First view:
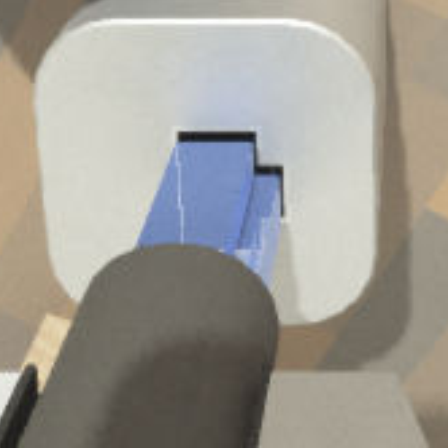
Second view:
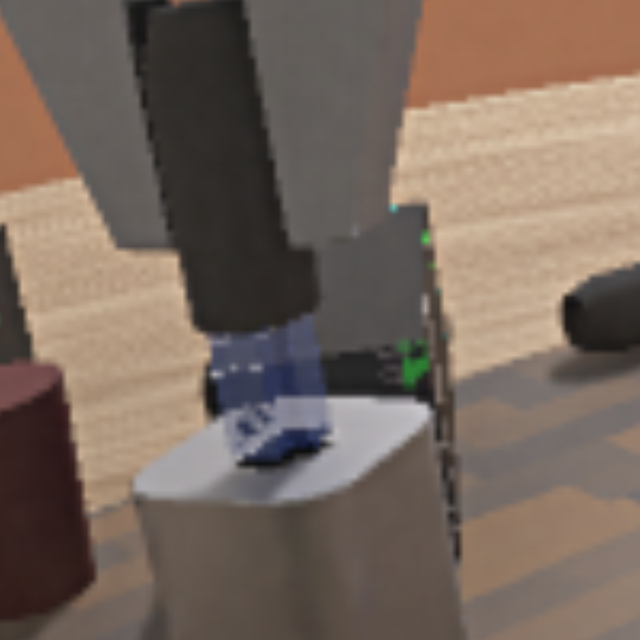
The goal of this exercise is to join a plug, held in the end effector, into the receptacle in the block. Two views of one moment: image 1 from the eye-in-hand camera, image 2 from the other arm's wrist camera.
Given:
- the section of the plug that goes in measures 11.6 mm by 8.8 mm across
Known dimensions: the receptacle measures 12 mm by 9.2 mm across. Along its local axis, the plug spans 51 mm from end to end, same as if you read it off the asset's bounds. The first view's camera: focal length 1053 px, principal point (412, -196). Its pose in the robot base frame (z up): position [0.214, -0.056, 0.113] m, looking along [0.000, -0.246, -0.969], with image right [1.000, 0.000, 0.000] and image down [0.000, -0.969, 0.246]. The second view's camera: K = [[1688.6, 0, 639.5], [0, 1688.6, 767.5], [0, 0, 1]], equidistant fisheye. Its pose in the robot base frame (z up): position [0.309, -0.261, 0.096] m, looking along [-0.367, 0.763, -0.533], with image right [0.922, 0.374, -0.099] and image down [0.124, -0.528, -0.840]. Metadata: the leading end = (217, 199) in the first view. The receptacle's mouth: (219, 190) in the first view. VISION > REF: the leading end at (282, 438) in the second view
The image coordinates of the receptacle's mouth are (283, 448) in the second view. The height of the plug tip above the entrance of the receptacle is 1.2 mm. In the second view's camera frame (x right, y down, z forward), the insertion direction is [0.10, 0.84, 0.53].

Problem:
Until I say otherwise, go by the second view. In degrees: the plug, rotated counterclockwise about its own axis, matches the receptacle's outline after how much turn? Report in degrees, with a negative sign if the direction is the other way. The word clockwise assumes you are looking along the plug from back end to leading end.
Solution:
0.0
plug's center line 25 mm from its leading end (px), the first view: (148, 434)
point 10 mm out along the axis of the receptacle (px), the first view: (197, 266)
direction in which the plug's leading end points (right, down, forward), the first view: [0.00, -0.25, 0.97]
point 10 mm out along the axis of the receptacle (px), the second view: (267, 367)
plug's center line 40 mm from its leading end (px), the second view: (218, 100)
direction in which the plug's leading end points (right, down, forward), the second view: [0.10, 0.84, 0.53]
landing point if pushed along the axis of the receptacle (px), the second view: (284, 448)
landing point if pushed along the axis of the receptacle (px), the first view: (220, 190)
